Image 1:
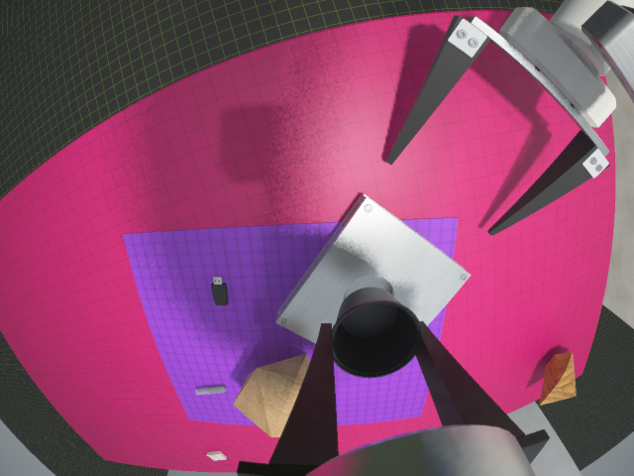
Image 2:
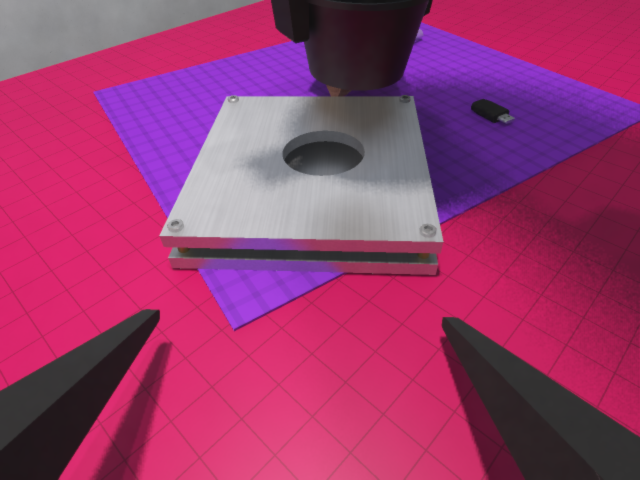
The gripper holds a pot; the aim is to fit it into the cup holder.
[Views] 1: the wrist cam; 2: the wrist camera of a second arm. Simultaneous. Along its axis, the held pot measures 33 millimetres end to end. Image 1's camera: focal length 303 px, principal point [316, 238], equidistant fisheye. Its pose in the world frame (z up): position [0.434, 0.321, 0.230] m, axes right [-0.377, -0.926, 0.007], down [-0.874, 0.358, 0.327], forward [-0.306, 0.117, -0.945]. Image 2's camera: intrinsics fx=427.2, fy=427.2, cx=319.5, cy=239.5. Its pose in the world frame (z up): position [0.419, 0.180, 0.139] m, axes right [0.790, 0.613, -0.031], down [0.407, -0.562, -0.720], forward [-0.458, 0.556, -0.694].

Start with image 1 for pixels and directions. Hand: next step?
Tilt the pot's rear end 2° to the far side, pivoting on its leading end. Move the pot 3.5 mm right and 17.0 mm to the far side. Then slide it straight in.
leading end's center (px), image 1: [368, 313]
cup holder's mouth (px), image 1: [369, 298]
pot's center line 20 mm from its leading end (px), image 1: [373, 331]
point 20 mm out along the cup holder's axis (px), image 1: [373, 311]
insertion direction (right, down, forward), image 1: [-0.01, -0.33, 0.94]
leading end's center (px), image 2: [356, 68]
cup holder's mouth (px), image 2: [323, 151]
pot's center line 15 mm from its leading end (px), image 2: [358, 31]
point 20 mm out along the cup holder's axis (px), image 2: [322, 115]
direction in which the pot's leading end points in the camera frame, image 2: [0.00, 0.70, 0.71]
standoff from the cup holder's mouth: 45.5 mm
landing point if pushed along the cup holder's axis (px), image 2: [353, 160]
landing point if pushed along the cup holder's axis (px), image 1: [359, 282]
